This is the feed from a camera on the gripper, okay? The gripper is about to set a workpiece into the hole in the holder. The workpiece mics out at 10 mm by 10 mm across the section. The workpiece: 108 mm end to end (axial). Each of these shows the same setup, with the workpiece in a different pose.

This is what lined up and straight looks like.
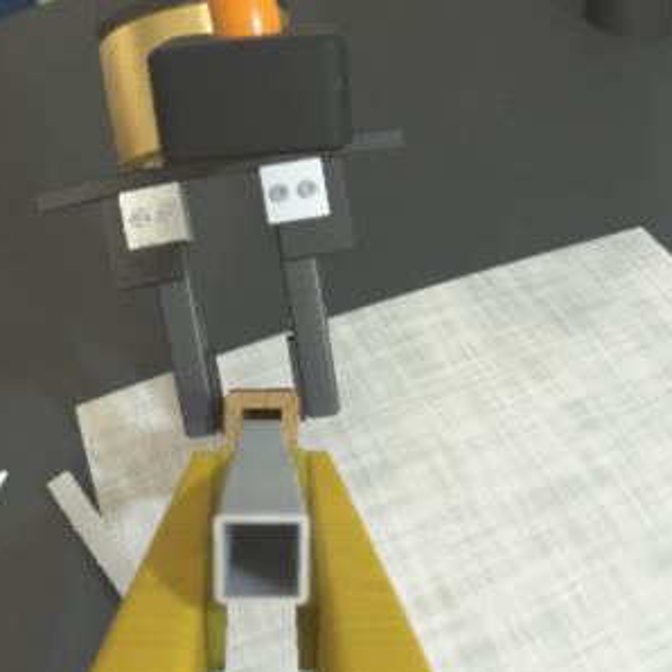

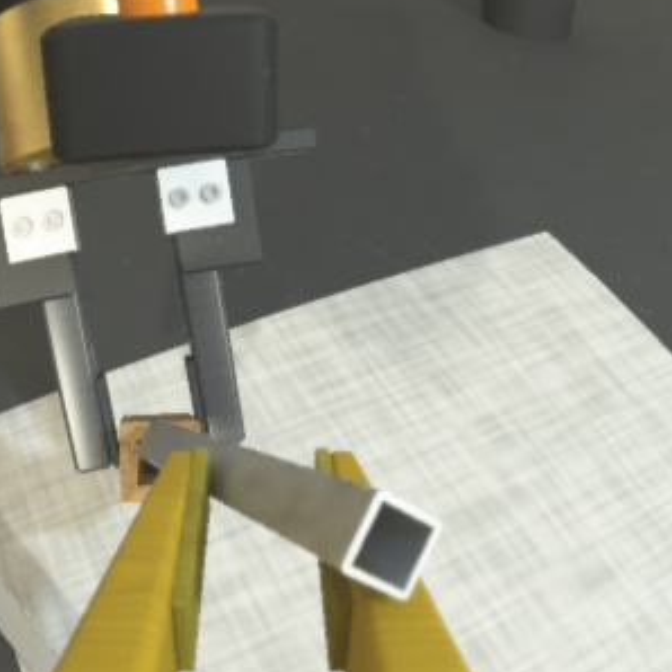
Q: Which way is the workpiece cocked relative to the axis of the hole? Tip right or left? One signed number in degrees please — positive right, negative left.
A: -12
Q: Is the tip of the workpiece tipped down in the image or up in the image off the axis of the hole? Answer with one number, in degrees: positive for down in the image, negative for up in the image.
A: 0
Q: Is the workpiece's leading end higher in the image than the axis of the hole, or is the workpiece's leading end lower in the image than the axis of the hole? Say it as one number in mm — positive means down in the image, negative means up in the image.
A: -5
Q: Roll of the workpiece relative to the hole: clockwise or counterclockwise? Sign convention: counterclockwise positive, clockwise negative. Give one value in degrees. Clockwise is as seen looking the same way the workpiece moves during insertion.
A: -28
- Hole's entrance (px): (160, 462)
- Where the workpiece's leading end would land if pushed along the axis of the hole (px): (160, 441)

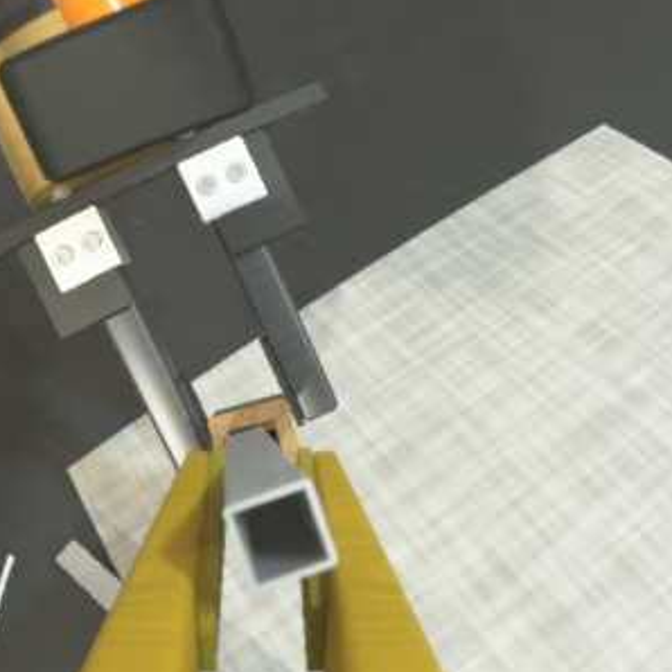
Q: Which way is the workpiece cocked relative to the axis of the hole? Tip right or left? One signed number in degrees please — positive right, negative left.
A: -3
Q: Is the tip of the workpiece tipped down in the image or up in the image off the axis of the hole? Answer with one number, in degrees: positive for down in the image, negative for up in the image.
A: 3
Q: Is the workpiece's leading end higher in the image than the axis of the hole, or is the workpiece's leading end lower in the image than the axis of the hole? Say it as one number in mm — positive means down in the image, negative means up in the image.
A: 1
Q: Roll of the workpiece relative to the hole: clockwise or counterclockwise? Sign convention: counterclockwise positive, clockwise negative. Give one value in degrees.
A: 4
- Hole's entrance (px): (257, 447)
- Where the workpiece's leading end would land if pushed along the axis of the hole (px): (248, 450)

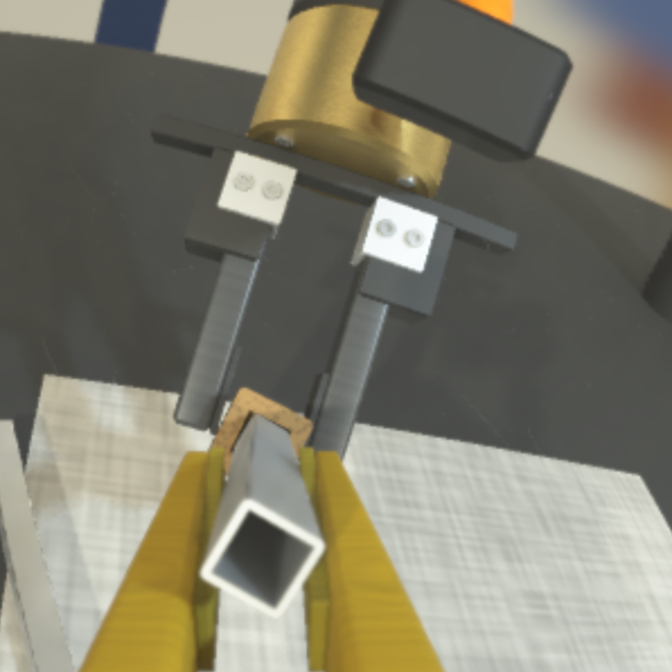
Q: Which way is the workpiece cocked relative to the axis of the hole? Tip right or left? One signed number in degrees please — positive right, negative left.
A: 7
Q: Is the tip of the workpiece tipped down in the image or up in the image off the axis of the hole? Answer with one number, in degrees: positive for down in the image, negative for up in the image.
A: -12
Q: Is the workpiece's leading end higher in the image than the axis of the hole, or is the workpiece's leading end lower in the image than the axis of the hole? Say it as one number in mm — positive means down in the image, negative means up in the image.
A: 0
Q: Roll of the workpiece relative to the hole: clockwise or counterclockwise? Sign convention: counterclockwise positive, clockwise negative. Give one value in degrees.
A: -4
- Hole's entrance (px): (260, 440)
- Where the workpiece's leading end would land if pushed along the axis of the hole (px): (261, 440)

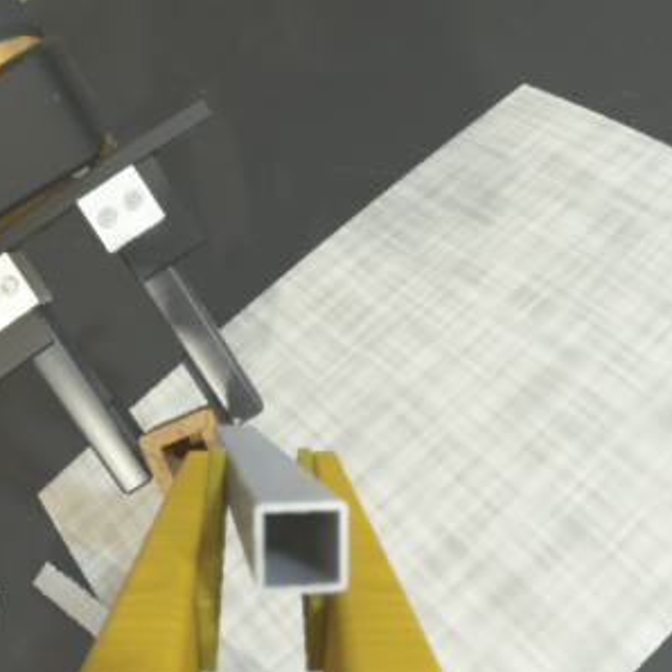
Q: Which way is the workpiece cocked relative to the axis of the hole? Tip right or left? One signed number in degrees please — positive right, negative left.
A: -6
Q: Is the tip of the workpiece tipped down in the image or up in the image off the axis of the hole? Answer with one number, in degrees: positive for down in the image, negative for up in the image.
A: 2
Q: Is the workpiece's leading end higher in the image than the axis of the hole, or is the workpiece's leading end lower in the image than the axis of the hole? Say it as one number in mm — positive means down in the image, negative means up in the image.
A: -5
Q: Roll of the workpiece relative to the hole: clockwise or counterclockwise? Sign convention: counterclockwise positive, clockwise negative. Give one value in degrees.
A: -21
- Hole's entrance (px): (188, 459)
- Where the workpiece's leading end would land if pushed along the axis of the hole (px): (235, 440)

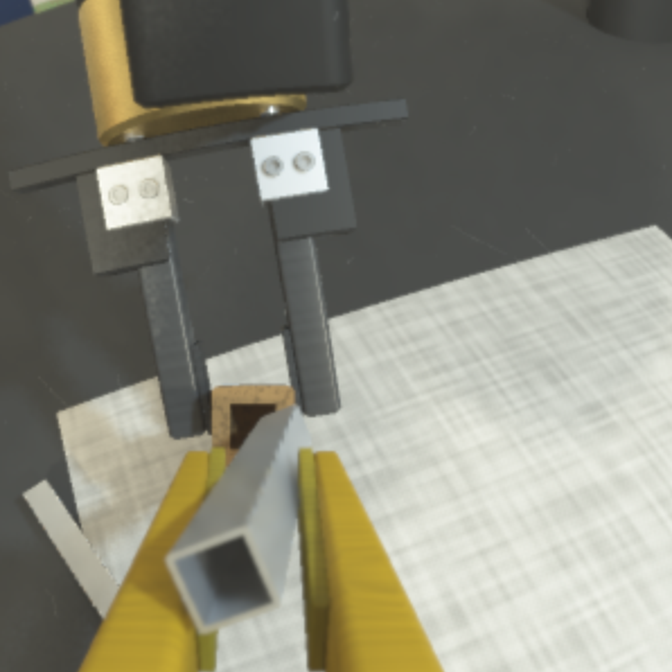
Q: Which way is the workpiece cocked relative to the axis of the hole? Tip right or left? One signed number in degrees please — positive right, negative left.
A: 5
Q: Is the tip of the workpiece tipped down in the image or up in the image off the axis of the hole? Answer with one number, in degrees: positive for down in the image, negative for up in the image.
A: -5
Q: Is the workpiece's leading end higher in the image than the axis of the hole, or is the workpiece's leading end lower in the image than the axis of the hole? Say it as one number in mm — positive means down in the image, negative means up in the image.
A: 0
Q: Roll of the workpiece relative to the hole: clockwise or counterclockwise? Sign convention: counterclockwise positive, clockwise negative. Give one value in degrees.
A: 23
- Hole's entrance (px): (253, 427)
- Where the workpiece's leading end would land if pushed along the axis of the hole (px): (285, 428)

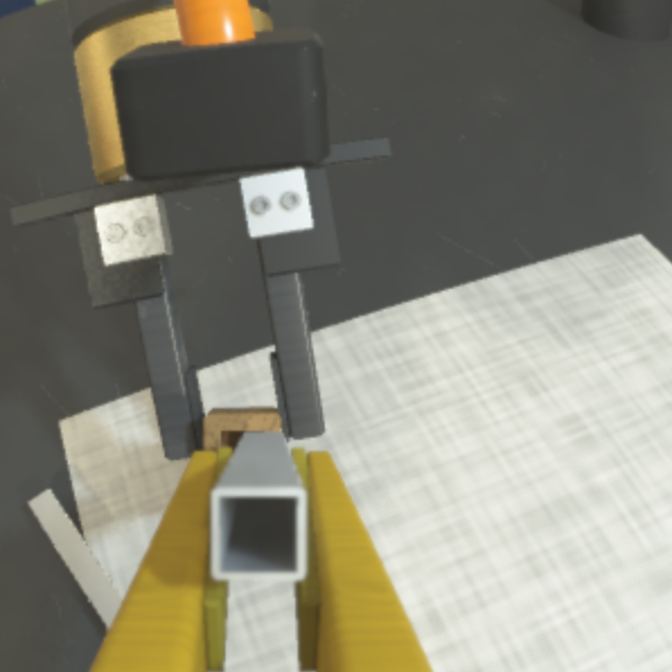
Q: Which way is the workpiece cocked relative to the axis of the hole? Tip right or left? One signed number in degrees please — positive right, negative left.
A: 0
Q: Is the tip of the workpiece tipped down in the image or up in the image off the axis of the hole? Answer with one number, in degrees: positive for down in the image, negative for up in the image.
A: 3
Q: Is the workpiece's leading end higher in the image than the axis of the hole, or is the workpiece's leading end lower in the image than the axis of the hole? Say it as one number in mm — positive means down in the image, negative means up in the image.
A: -2
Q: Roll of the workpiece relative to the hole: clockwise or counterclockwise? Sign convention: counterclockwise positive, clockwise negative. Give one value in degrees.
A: 0
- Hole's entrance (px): (242, 451)
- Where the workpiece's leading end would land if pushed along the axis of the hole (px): (263, 443)

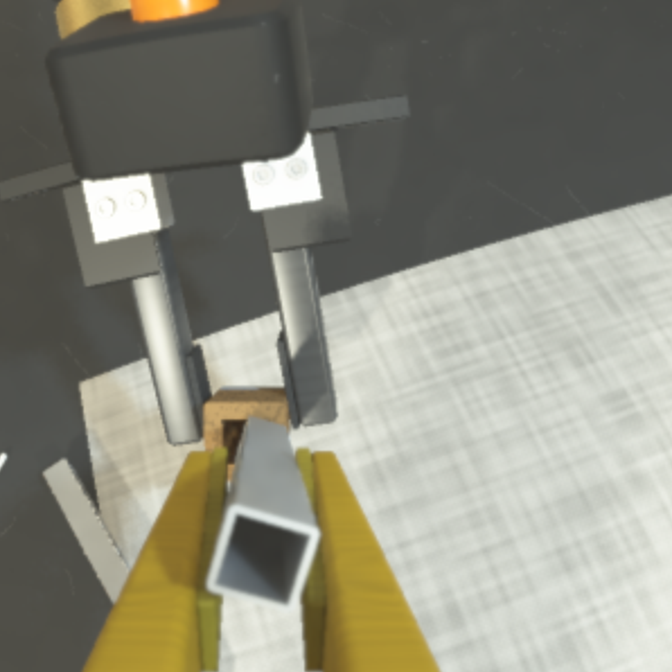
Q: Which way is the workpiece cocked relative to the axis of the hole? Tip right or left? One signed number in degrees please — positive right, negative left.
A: -5
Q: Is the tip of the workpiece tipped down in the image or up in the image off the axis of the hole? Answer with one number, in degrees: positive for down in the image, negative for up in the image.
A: 6
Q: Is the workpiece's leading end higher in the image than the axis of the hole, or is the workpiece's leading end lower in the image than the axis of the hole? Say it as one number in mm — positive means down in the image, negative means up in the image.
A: -2
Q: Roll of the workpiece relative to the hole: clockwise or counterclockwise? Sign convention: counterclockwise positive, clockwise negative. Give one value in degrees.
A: -17
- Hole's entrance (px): (244, 442)
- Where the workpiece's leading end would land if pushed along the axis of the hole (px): (263, 436)
